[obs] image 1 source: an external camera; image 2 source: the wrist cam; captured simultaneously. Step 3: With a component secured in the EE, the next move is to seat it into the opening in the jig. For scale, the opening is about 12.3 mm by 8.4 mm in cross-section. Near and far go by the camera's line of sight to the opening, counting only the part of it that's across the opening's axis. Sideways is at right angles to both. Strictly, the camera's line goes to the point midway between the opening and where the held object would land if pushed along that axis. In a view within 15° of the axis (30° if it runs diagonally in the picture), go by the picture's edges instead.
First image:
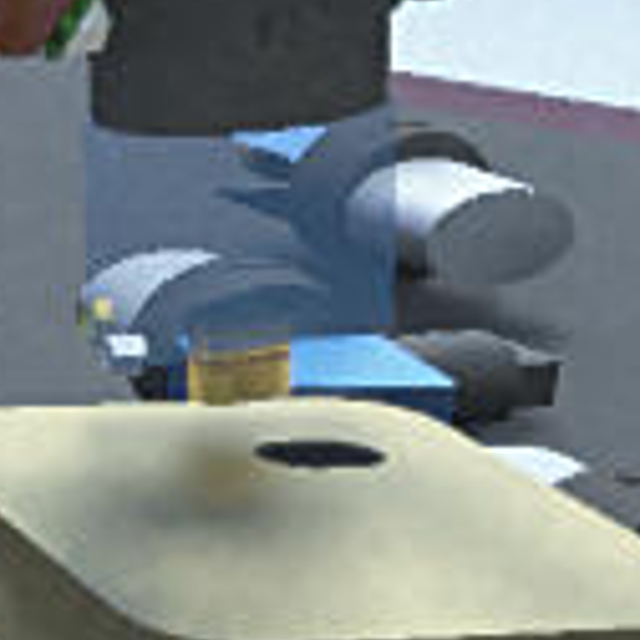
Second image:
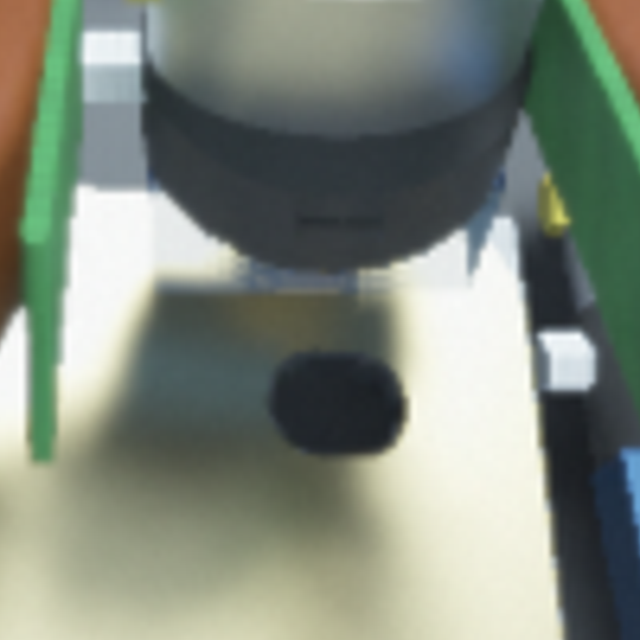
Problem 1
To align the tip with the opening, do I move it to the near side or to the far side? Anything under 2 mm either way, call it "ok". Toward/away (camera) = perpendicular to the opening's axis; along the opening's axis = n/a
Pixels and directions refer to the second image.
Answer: near side
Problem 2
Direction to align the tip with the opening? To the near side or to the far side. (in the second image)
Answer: near side
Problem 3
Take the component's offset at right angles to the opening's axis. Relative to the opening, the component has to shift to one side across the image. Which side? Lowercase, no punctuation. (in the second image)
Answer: right
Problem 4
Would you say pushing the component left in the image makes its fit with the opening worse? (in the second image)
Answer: Yes
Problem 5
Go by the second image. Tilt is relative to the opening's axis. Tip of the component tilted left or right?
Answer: Right
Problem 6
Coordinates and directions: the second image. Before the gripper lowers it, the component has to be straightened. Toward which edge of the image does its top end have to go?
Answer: Right
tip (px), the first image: [240, 393]
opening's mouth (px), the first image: [319, 454]
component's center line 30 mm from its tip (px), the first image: [238, 101]
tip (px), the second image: [304, 259]
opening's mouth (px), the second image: [338, 403]
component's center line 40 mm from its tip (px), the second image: [331, 68]
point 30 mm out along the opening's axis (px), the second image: [413, 293]
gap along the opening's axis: 2.9 mm
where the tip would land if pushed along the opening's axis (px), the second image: [298, 270]
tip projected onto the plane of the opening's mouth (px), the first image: [236, 420]
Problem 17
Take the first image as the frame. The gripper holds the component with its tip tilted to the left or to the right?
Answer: The tip is tilted to the right.
